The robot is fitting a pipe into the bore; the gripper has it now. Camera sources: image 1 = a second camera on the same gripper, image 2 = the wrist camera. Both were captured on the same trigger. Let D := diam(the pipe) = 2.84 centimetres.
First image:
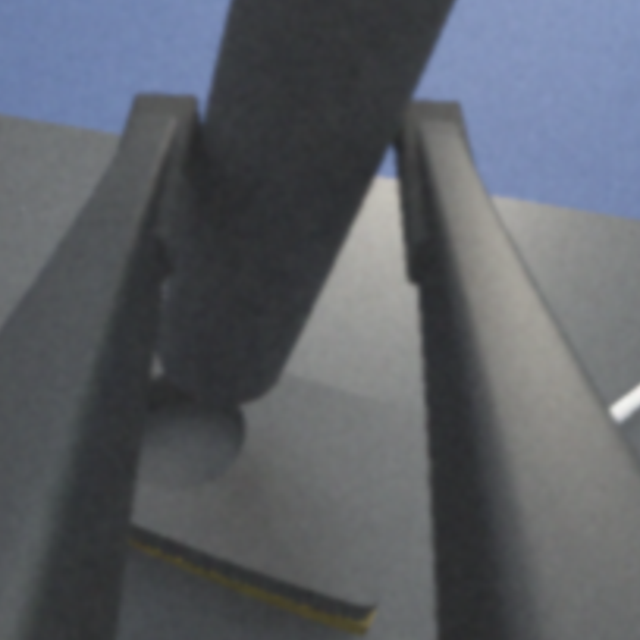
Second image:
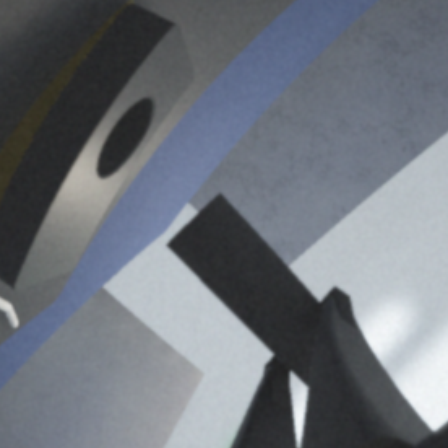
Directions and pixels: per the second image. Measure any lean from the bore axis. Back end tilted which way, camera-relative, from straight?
Away from the camera.

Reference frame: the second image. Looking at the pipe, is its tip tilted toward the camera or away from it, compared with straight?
toward

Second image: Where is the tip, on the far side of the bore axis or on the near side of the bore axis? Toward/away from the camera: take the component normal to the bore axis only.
Far side

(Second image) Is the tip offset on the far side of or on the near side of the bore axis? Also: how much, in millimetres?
7 mm to the far side
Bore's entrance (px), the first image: (177, 428)
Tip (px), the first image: (221, 347)
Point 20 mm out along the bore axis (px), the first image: (167, 391)
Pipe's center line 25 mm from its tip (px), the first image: (243, 281)
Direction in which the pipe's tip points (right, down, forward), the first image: [-0.24, 0.70, 0.67]
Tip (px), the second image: (192, 218)
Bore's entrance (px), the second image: (126, 138)
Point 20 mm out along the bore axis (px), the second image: (170, 164)
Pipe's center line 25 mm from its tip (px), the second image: (237, 265)
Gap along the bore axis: 37 mm
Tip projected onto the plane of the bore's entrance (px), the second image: (113, 168)
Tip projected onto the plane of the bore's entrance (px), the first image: (231, 424)

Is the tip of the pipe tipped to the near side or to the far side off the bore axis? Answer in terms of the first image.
Far side

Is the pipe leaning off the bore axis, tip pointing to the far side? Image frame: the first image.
Yes
